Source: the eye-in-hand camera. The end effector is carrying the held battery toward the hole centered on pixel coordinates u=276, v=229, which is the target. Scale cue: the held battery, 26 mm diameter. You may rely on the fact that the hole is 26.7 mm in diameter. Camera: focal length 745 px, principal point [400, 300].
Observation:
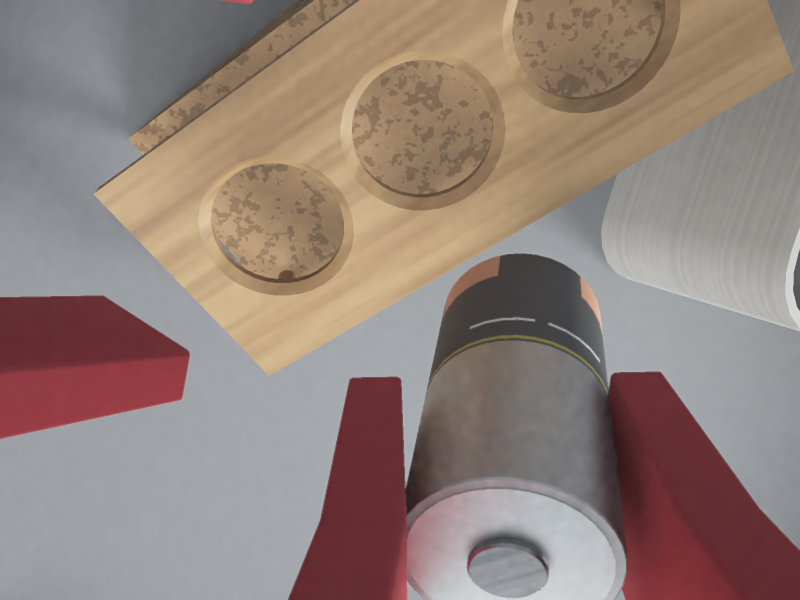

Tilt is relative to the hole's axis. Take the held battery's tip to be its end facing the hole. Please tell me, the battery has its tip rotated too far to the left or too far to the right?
Too far to the right.

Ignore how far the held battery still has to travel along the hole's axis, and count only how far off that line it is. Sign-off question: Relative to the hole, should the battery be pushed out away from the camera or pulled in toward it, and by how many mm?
In toward the camera, 3.0 mm

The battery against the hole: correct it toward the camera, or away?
toward the camera

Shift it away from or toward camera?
Toward

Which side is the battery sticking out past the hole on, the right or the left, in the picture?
right

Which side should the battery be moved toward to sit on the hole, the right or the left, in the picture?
left

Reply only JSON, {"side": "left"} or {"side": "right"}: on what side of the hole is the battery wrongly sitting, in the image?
{"side": "right"}
